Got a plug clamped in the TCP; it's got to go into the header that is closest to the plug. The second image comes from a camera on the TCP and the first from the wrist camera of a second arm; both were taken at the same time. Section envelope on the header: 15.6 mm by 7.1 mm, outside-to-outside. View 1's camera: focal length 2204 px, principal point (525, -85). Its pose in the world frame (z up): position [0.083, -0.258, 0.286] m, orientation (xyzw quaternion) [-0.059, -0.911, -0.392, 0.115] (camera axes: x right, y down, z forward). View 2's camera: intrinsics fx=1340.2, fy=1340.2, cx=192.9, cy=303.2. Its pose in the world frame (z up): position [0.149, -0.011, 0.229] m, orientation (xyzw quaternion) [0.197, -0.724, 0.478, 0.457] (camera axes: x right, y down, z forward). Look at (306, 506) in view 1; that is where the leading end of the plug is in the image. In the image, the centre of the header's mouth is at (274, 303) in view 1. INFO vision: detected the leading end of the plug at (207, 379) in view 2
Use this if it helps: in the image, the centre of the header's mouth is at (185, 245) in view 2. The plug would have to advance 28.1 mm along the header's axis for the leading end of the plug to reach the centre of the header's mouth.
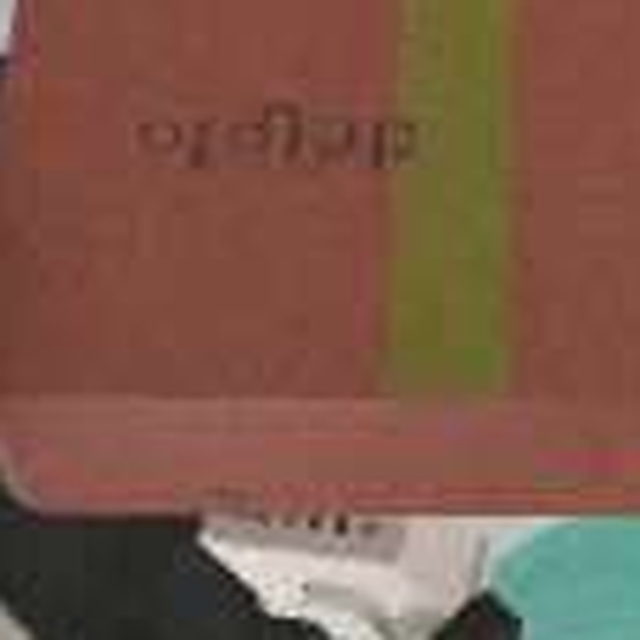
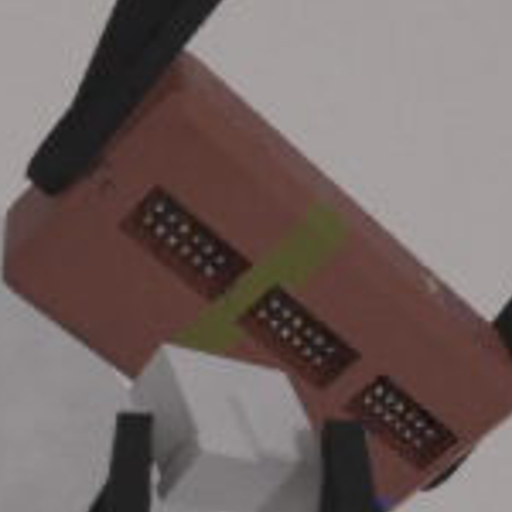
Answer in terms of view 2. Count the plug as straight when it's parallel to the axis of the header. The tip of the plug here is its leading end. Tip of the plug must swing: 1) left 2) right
2
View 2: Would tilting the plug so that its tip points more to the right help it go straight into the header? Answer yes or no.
yes
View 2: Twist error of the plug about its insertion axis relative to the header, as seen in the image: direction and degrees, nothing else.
counterclockwise 14°
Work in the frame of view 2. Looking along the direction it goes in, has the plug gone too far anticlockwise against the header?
Yes
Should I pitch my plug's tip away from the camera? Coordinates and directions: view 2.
Yes.
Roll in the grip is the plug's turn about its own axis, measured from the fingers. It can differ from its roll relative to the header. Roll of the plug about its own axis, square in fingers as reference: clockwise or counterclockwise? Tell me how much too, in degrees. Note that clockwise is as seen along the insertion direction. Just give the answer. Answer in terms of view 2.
32 degrees clockwise
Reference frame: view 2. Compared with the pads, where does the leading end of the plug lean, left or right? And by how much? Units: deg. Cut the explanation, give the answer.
19 degrees left
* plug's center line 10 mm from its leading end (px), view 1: (362, 560)
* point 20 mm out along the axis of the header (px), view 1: (300, 455)
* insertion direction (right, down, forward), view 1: [0.00, -0.63, -0.78]
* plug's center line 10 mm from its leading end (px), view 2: (239, 455)
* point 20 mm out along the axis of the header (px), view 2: (201, 336)
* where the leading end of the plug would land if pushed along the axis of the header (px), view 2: (184, 245)
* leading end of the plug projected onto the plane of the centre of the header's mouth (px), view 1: (271, 302)
